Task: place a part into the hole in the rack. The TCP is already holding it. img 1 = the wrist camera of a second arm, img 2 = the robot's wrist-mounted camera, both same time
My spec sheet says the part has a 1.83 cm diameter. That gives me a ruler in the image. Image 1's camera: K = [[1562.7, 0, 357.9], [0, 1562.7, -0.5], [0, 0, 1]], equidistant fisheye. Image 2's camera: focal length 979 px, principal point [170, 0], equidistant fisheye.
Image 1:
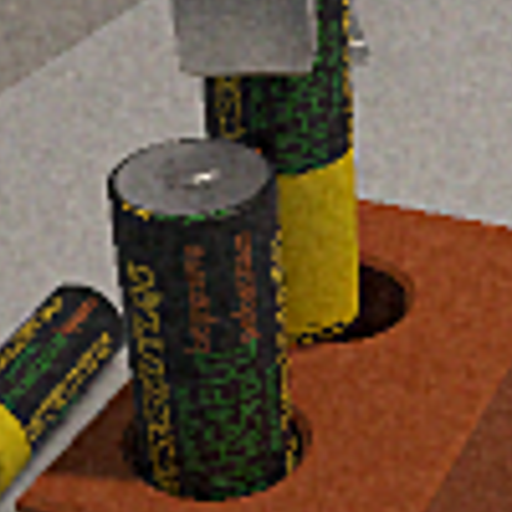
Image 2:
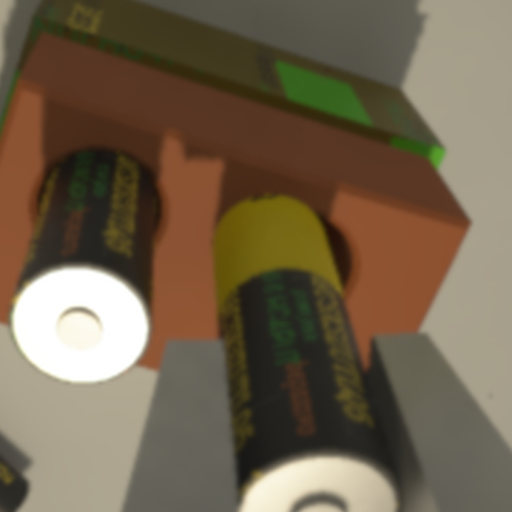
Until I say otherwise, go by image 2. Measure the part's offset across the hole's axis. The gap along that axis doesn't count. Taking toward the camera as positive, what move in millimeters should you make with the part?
-6.0 mm
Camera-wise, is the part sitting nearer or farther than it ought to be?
nearer
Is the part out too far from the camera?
No
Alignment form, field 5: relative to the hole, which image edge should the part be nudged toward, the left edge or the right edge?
Right edge
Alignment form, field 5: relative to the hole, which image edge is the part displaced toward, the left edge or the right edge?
Left edge
